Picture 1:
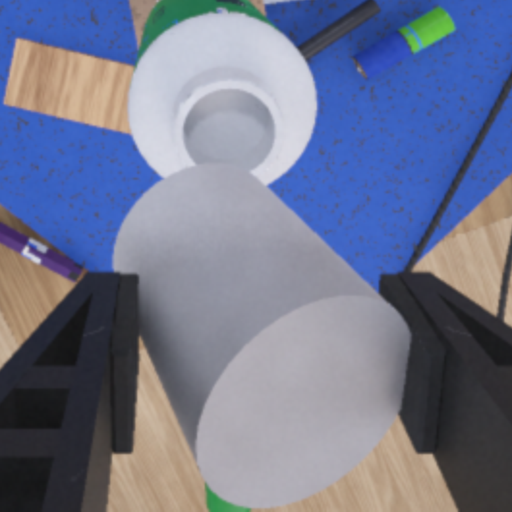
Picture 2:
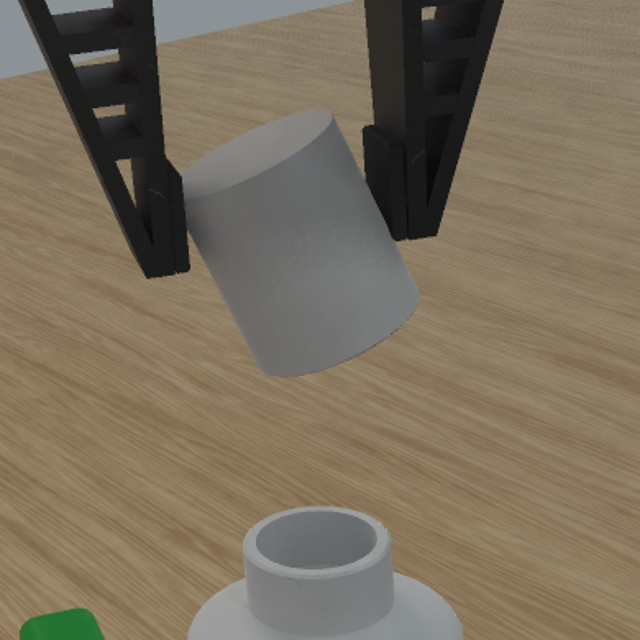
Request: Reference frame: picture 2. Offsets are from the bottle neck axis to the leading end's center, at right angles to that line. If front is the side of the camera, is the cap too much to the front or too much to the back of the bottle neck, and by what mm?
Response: Too much to the back, 7.9 mm.

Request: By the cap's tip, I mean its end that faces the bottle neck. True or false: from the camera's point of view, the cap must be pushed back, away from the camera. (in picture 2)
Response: False

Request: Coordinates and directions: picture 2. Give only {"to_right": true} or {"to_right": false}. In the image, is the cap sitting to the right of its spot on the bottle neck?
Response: {"to_right": true}

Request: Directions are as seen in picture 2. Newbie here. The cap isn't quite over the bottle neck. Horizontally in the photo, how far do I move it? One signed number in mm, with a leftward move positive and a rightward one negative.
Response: +5.5 mm

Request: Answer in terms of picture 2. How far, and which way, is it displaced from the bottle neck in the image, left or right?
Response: 5.5 mm right

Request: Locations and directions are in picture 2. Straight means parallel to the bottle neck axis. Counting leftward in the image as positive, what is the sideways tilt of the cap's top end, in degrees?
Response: 21.2°
